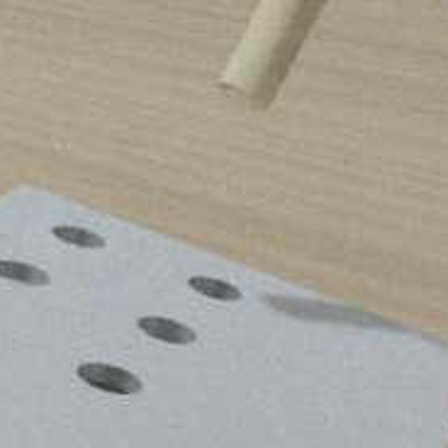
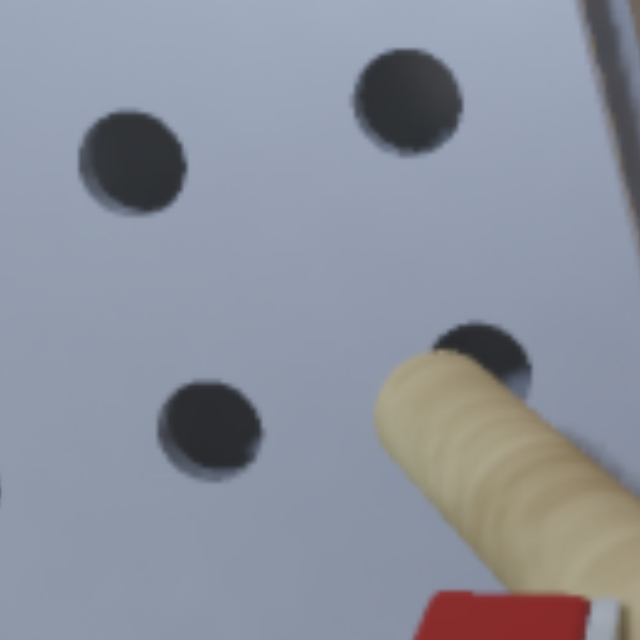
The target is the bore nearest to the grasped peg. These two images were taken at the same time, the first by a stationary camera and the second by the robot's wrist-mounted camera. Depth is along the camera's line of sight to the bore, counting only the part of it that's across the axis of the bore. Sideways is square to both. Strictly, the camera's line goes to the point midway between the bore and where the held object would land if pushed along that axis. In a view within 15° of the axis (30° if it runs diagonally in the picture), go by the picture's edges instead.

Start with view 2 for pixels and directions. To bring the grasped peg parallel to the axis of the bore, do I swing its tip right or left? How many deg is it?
right, 23°

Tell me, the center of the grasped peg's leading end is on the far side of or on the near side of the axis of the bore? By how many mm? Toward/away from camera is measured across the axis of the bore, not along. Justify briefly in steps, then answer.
View 2: tip at (433, 408), bore at (478, 374)
View 1: tip at (241, 100), bore at (215, 288)
Let g be the gap along the axis, d the offset away from view 2's camera, and s the offset to the right in view 2
s ≈ -1.6 mm
In view 2 it looks 3.3 mm out along the axis: 0.33 g + 0.94 d + 0.02 s = 3.3
In view 1 it looks 25.8 mm out along the axis: 0.95 g - 0.27 d + 0.19 s = 25.8
Solving: g = 25.9 mm, d = -5.5 mm
=> near side, 5.5 mm

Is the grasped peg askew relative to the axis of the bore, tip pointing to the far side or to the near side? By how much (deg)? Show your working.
Tip at (433, 408)
30 mm back along its center line: (604, 576)
If it were straight, that would be at (317, 601)
The difference has a component of 131.7 px to the near side
At about 19.06 px/mm, that's 131.7 / 19.06 = 6.9 mm
Its back end leans asin(6.9 / 30) = 13° that way, so its tip points to the far side
=> far side, 13°
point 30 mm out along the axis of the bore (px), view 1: (279, 87)
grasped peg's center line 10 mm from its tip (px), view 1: (275, 35)
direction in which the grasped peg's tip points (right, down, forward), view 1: [-0.47, 0.88, 0.11]
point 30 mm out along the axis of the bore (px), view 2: (401, 514)
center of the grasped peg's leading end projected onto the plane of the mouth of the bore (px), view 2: (495, 305)
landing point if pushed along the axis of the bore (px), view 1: (188, 272)

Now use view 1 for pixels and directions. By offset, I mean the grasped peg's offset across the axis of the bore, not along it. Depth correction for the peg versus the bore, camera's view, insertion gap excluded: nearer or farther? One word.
nearer

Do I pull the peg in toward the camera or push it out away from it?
Pull it in toward the camera, 3.7 mm.
